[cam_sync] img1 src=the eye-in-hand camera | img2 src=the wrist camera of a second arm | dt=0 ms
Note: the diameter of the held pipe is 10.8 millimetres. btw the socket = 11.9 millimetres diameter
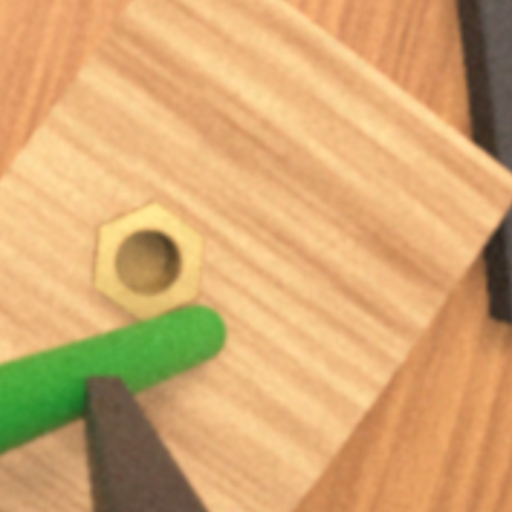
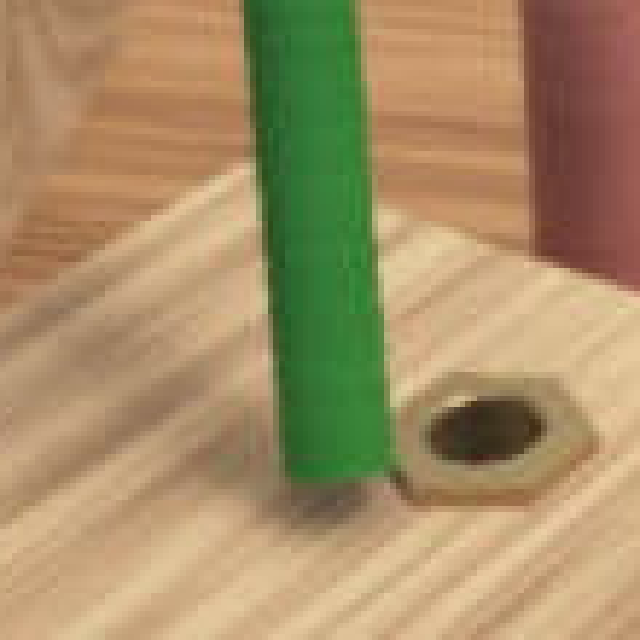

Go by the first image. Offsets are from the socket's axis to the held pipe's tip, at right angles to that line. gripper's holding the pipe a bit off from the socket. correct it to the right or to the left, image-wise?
to the left
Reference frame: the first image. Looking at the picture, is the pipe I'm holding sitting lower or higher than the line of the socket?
lower
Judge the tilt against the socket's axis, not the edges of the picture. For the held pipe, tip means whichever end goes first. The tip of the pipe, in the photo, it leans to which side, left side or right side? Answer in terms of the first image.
right
